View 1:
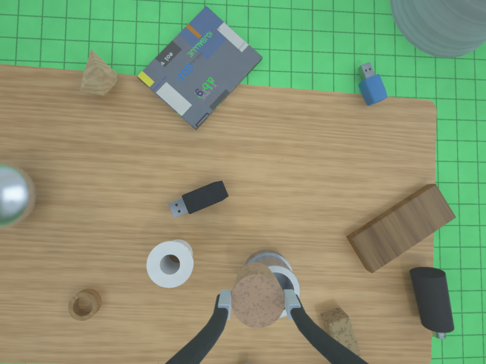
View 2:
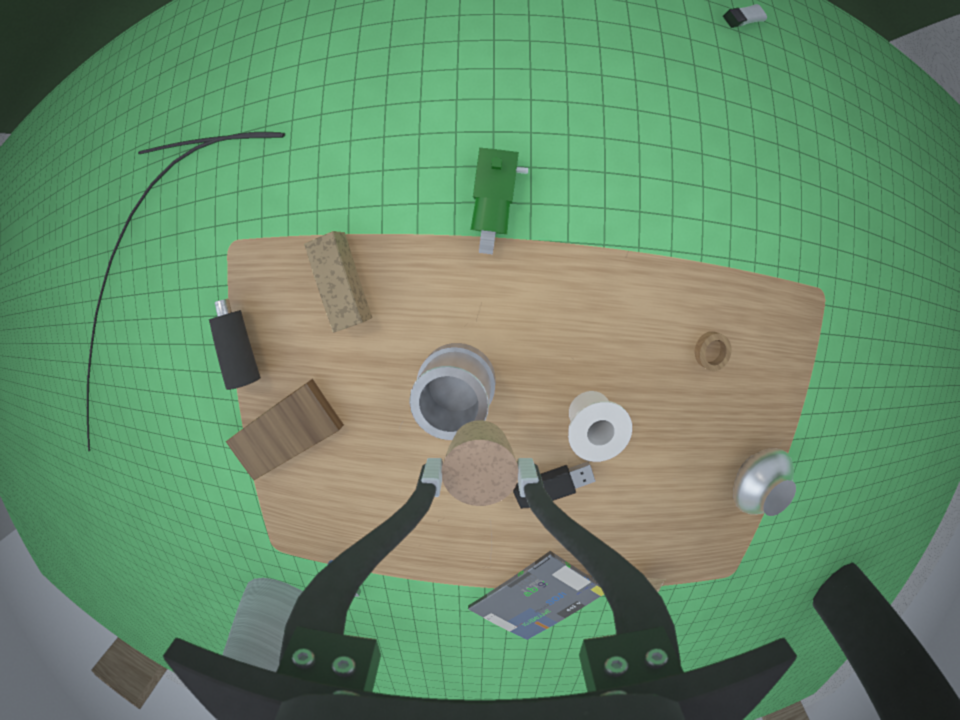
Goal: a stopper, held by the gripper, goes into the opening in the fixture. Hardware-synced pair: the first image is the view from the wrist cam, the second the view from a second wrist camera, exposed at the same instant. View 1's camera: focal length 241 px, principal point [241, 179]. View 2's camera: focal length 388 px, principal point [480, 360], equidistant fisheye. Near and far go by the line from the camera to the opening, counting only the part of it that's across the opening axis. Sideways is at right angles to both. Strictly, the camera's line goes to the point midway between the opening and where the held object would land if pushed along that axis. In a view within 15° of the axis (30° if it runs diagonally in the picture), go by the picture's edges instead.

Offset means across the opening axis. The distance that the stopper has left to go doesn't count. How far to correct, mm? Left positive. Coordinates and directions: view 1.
-8.7 mm

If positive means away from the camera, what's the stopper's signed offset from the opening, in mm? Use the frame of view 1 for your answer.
-16.7 mm

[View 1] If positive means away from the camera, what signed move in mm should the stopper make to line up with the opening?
+16.7 mm

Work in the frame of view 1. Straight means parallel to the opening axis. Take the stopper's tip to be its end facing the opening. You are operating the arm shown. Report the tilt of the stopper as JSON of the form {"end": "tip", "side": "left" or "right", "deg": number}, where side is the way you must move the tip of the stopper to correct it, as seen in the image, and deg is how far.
{"end": "tip", "side": "left", "deg": 4}

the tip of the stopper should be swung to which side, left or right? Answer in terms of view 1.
left
